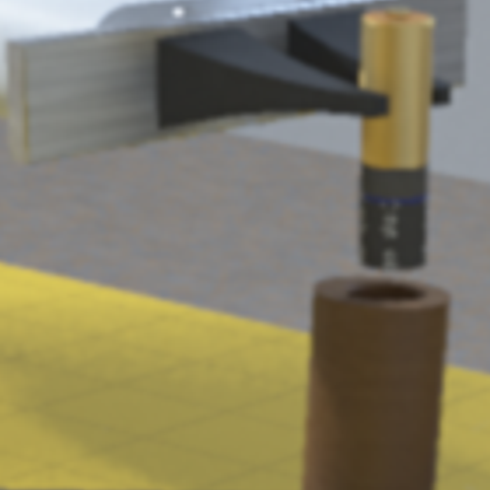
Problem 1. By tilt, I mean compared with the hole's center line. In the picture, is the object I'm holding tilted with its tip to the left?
No

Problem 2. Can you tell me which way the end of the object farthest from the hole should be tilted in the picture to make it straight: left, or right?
Right

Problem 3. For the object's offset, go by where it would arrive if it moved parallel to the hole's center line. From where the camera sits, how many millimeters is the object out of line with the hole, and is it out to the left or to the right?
1.7 mm, to the right
